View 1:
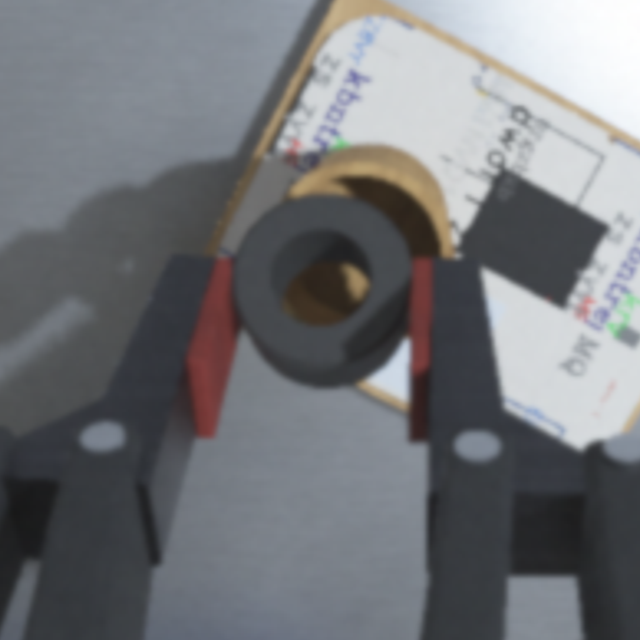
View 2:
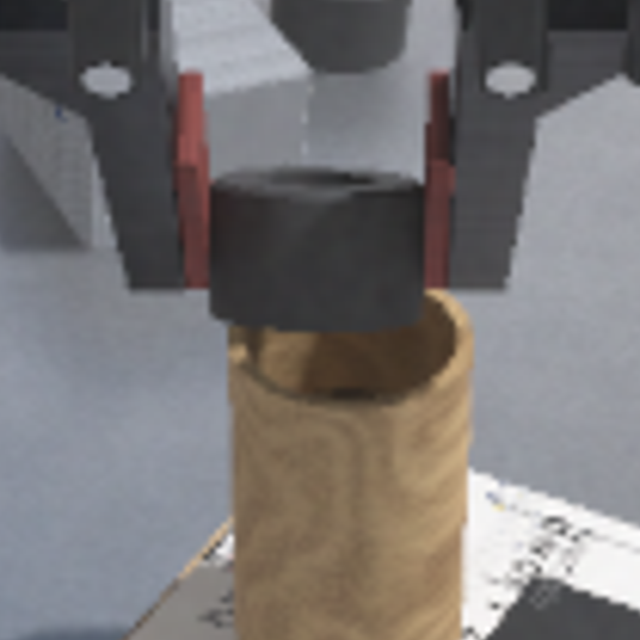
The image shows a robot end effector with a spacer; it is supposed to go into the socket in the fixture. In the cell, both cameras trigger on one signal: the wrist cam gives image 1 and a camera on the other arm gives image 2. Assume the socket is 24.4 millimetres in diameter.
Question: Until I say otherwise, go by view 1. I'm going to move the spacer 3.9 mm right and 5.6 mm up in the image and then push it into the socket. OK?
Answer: No. Tilt the spacer's tail end 26° down in the image, pivoting on its leading end. Then make that move, and guide it straight in.
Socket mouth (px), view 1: (358, 258)
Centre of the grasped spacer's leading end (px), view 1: (328, 306)
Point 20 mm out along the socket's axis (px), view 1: (349, 283)
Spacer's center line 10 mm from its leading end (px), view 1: (323, 287)
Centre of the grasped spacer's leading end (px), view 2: (315, 314)
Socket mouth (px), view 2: (350, 334)
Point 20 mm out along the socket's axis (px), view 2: (351, 186)
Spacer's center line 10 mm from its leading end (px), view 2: (317, 224)
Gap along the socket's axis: 6.9 mm
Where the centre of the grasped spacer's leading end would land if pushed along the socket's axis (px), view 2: (316, 364)
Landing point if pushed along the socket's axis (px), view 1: (331, 297)
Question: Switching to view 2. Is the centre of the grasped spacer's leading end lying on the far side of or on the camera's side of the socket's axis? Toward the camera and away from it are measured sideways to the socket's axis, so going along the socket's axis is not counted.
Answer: Camera's side
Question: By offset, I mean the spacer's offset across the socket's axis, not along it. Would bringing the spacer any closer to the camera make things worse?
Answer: Yes
